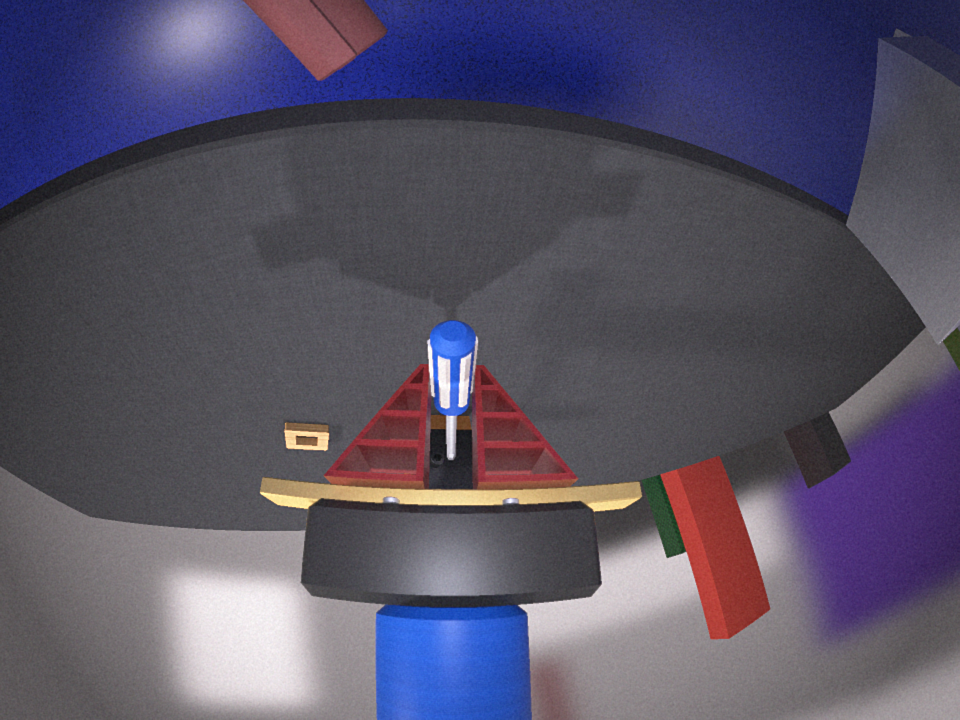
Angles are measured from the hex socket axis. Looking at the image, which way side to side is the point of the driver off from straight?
Right
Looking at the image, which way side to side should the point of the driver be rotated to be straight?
Left
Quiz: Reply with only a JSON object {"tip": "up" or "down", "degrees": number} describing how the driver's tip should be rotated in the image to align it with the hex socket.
{"tip": "down", "degrees": 4}
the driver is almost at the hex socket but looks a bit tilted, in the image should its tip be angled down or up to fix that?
its tip should be angled down.
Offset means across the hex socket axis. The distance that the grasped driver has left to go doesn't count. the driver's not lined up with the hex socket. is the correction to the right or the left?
to the left
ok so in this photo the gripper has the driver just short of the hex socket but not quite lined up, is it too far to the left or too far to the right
too far to the right
